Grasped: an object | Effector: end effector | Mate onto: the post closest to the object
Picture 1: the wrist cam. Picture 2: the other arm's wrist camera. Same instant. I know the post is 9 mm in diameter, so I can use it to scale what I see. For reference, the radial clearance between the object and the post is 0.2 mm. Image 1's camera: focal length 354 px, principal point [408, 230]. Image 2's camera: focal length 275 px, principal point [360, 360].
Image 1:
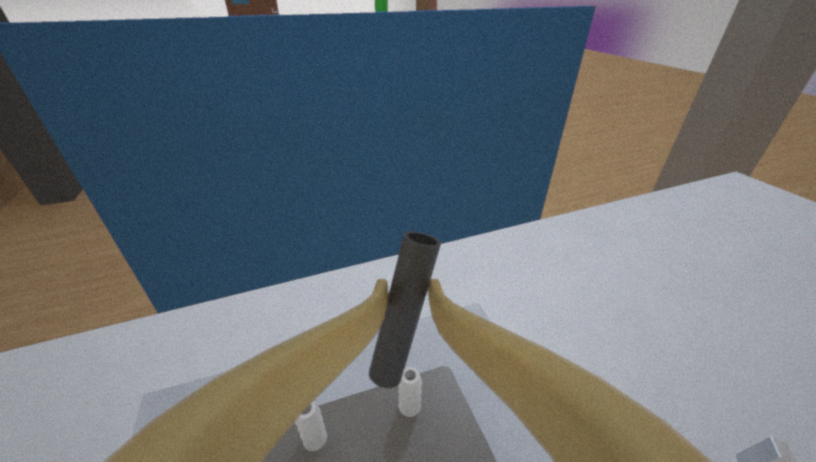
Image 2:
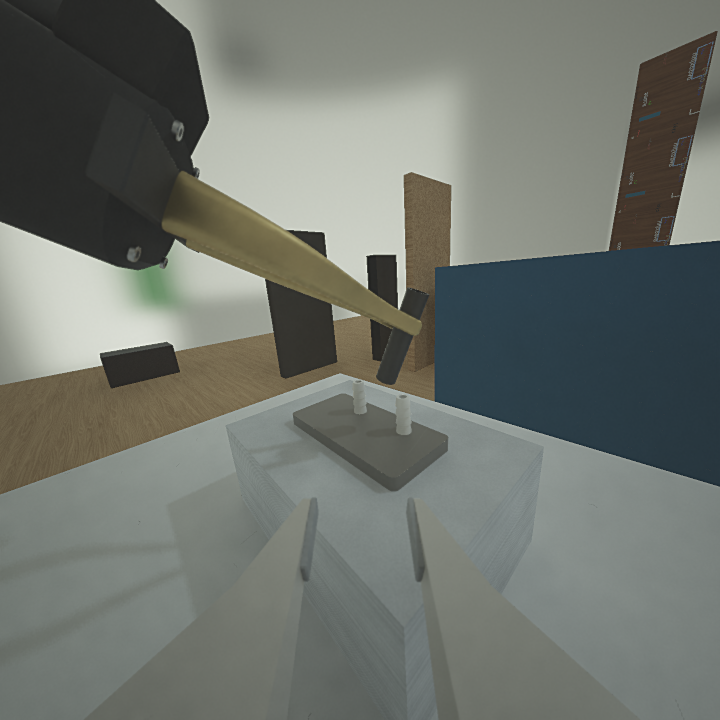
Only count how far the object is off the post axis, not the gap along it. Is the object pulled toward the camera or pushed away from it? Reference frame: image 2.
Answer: pushed
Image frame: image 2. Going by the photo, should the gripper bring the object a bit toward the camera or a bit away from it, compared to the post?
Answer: A bit toward the camera, 5.0 mm.
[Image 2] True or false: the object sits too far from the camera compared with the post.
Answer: True
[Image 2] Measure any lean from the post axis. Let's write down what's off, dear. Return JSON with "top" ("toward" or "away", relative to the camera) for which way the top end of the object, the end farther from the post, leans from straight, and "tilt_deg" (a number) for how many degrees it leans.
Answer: {"top": "toward", "tilt_deg": 5}
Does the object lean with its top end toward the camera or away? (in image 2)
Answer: toward
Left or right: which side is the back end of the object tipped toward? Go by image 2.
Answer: Right
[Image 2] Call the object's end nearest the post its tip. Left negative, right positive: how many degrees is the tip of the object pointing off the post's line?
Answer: -21°
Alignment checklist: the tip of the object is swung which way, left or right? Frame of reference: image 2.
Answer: left
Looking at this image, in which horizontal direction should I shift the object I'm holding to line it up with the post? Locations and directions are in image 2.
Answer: To the right.
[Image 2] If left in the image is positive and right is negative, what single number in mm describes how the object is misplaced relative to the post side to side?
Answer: +9.3 mm
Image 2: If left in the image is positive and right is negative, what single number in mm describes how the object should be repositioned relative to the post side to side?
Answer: -9.3 mm
